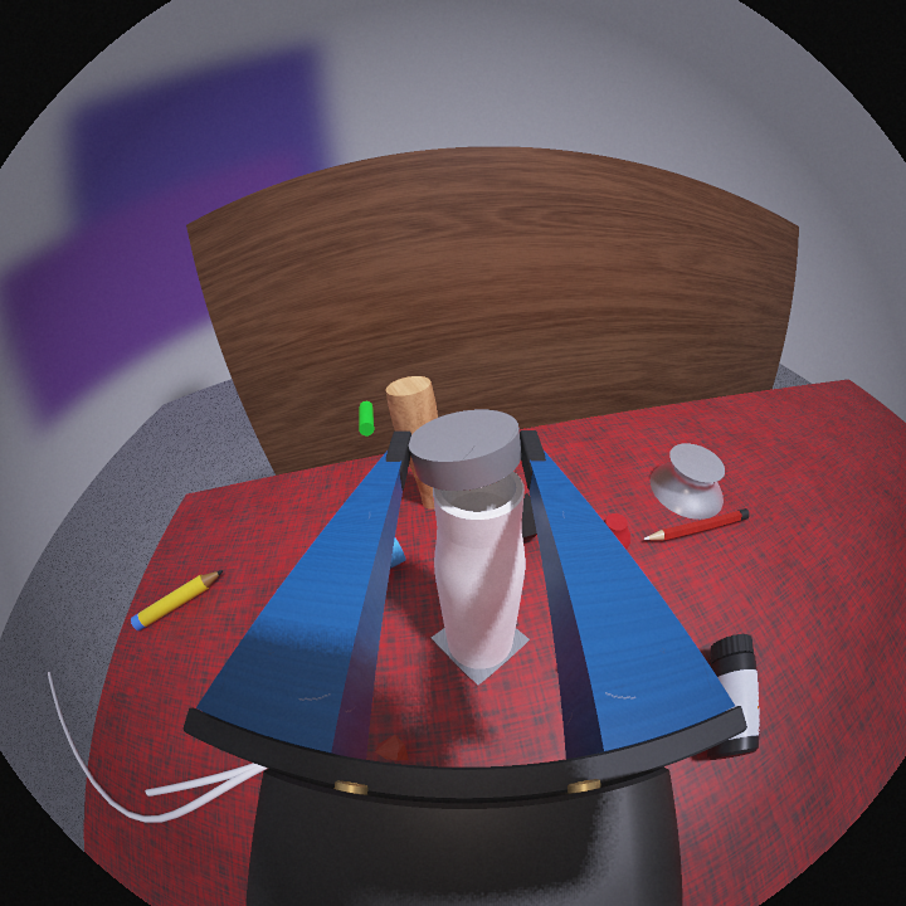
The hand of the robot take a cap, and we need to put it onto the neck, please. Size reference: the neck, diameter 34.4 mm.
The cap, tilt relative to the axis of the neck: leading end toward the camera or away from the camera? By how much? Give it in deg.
4.0° toward
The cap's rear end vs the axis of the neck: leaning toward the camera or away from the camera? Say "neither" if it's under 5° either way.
neither
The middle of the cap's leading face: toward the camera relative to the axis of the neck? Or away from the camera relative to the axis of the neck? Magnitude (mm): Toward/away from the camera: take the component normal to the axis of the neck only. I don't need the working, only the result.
5.3 mm away
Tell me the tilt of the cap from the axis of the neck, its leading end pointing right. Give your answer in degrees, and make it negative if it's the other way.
+7.0
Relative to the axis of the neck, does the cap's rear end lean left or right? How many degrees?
7.0° left
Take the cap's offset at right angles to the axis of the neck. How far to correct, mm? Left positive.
-3.5 mm
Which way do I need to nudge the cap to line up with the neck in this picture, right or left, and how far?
Right, 3.5 mm
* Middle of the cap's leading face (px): x=468, y=459
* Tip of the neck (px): x=478, y=485
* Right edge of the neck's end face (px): x=522, y=484
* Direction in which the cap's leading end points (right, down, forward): [0.18, 0.85, 0.49]
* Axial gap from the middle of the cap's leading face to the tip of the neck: 8.5 mm
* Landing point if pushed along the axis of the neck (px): x=468, y=477
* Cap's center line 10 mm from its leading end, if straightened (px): x=466, y=436
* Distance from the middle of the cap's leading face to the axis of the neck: 6.4 mm
